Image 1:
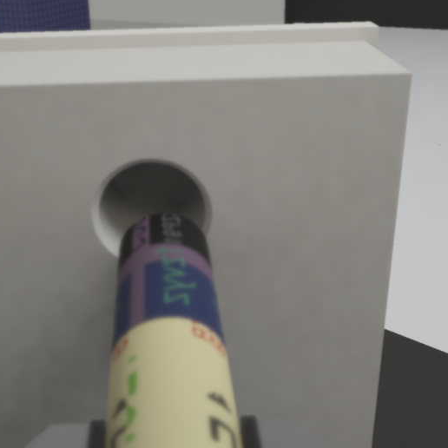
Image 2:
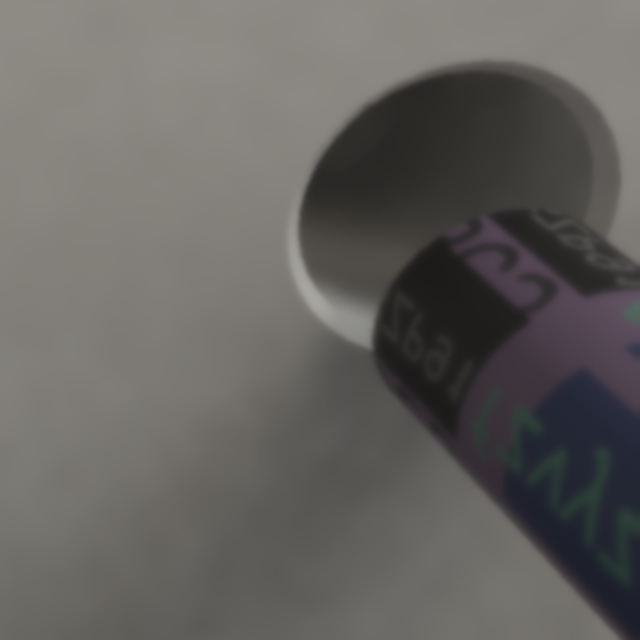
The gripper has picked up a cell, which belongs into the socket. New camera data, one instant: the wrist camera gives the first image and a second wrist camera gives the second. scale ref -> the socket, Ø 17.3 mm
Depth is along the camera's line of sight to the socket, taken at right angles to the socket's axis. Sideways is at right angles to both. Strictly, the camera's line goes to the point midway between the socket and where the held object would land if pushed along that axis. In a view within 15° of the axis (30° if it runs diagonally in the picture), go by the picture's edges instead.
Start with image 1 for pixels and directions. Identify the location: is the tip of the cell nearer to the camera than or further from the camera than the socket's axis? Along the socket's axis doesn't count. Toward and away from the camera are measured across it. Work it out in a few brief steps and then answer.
Image 1: tip at (163, 251), socket at (152, 215)
Image 2: tip at (490, 312), socket at (453, 213)
Let g be the gap along the axis, d the offset away from image 1's camera, and s the offset to the right in image 1
s ≈ 2.2 mm
In image 1 it looks 5.7 mm out along the axis: 0.43 g + 0.9 d - 0.02 s = 5.7
In image 2 it looks 5.3 mm out along the axis: 0.62 g + 0.43 d + 0.66 s = 5.3
Solving: g = 2.7 mm, d = 5.1 mm
Answer: further
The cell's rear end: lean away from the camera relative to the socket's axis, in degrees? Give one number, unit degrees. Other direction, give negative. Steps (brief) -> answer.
Tip at (163, 251)
30 mm back along its center line: (170, 383)
If it were straight, that would be at (159, 373)
The difference has a component of 10.2 px further from the camera
At about 6.88 px/mm, that's 10.2 / 6.88 = 1.5 mm
Its rear end leans asin(1.5 / 30) = 3° that way, so its tip points nearer to the camera
Answer: 3
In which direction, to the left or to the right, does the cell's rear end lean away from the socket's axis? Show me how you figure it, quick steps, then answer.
Tip at (163, 251)
30 mm back along its center line: (170, 383)
If it were straight, that would be at (159, 373)
The difference has a component of 11.7 px to the right
At about 8.49 px/mm, that's 11.7 / 8.49 = 1.4 mm
Its rear end leans asin(1.4 / 30) = 3° that way, so its tip points to the left
Answer: right
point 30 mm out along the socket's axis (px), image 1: (143, 322)
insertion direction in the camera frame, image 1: [0.00, -0.39, 0.92]
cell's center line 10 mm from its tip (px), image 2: (595, 409)
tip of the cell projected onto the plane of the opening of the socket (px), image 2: (466, 291)
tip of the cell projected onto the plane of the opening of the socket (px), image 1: (164, 243)
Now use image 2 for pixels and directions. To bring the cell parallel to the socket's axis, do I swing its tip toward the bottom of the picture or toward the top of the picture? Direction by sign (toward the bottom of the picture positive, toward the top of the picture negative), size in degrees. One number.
1
